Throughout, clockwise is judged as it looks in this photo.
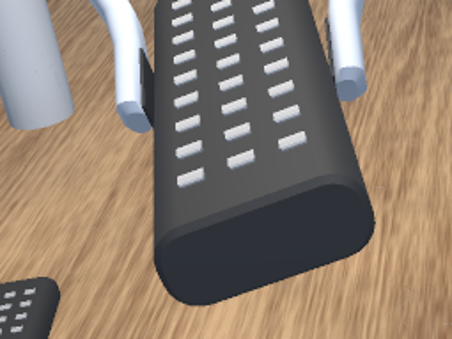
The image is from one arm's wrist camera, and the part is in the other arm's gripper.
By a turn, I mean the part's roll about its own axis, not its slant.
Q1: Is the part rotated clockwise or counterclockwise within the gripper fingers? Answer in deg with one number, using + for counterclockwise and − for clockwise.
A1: 9
